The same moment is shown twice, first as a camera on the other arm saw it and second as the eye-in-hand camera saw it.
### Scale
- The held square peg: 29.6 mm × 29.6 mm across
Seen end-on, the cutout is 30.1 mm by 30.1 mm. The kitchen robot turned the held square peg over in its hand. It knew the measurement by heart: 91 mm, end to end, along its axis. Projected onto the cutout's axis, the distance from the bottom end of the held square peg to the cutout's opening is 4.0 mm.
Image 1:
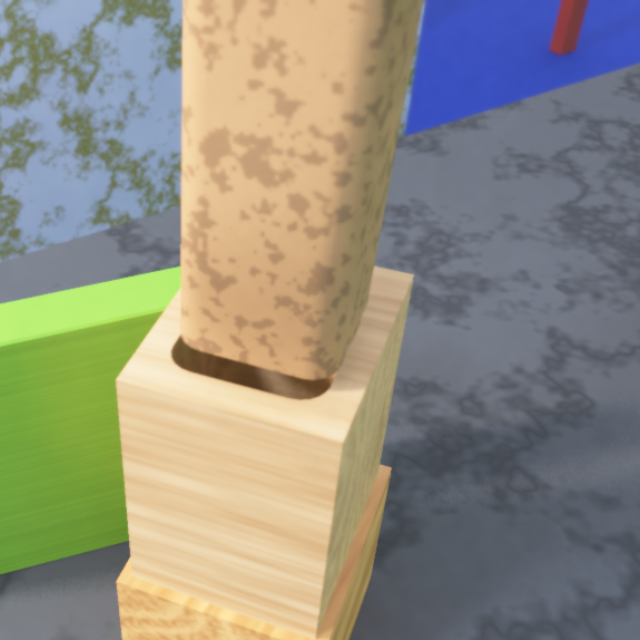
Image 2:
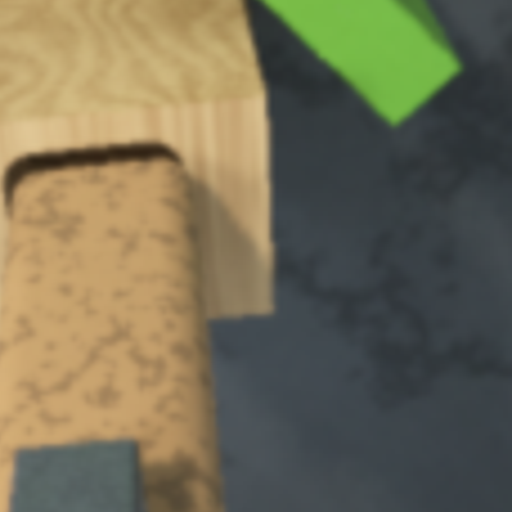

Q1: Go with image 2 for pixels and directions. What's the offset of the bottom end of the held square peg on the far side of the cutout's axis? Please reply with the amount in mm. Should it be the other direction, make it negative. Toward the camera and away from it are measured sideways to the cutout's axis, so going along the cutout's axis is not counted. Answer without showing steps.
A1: 0.8
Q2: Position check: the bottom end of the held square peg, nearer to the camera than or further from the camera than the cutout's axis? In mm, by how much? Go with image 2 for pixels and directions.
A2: 0.8 mm further
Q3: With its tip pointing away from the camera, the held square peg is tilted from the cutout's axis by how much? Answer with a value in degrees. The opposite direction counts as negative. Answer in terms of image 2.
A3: -2
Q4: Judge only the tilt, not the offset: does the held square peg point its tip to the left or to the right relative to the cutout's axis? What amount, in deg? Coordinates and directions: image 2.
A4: 1° right
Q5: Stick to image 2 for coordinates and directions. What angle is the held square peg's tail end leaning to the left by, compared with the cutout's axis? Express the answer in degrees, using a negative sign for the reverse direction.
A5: 1
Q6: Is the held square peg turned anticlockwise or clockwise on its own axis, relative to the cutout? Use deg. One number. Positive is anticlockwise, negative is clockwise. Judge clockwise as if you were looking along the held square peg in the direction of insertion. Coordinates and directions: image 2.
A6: 1
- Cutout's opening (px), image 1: (266, 334)
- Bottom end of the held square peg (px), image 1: (275, 313)
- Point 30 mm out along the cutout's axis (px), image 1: (275, 193)
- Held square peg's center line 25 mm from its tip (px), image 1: (287, 197)
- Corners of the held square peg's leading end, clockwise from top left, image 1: (227, 251), (374, 285), (332, 386), (171, 342)
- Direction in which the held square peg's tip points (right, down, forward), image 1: [0.02, 0.71, 0.71]
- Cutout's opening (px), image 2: (99, 227)
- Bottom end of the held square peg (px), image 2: (110, 243)
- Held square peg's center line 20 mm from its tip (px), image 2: (109, 315)
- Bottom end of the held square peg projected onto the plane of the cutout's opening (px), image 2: (110, 231)
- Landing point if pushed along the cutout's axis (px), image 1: (274, 330)
